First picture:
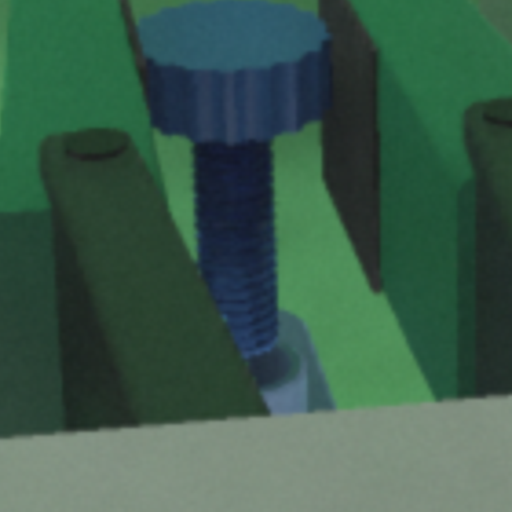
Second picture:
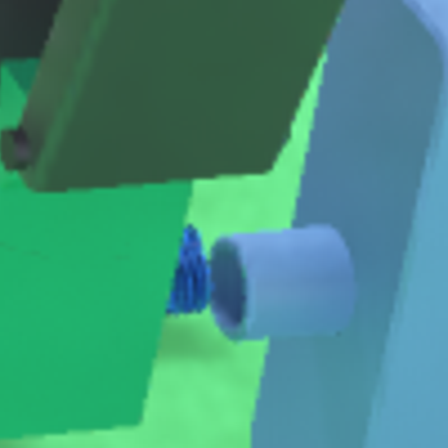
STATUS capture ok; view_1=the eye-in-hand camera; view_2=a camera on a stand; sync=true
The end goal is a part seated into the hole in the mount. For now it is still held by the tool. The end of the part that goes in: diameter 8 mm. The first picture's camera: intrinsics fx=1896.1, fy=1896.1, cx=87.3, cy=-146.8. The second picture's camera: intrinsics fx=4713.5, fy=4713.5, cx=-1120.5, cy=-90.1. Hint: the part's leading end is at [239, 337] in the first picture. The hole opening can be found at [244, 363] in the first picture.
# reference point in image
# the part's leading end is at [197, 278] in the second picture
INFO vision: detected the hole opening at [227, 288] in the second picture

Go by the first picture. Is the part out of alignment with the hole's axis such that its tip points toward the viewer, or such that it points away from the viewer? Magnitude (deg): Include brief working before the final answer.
If it were straight, the part would be seen about 60° from end-on
It's seen about 60° from end-on
Its rear end leans 60 - 60 = 0°
Answer: 0°
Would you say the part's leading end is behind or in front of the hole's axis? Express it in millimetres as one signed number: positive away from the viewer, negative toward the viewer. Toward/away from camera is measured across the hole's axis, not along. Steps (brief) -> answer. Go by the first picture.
The first picture: tip at [239, 337], hole at [244, 363]
The second picture: tip at [197, 278], hole at [227, 288]
Let g be the gap along the axis, d the offset away from the first picture's camera, and s the offset to the right in the first picture
s ≈ -0.4 mm
In the first picture it looks 2.4 mm out along the axis: 0.86 g + 0.51 d = 2.4
In the second picture it looks -1.4 mm across the axis (down is positive): 0.71 d - 0.7 s = -1.4
Solving: g = 4.2 mm, d = -2.4 mm
Answer: -2.4
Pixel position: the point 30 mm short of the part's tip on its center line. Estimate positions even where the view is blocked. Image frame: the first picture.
[228, 49]
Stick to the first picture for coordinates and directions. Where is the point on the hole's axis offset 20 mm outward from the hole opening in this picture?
[237, 178]
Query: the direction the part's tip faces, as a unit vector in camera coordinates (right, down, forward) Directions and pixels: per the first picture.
[0.06, 0.96, 0.26]
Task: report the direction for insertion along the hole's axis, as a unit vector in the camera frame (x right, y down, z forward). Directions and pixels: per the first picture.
[0.05, 0.96, 0.26]
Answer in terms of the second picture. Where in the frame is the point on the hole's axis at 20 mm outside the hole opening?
[59, 304]
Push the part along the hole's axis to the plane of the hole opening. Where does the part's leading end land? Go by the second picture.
[232, 275]
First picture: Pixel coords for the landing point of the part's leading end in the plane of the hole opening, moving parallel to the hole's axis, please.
[240, 376]
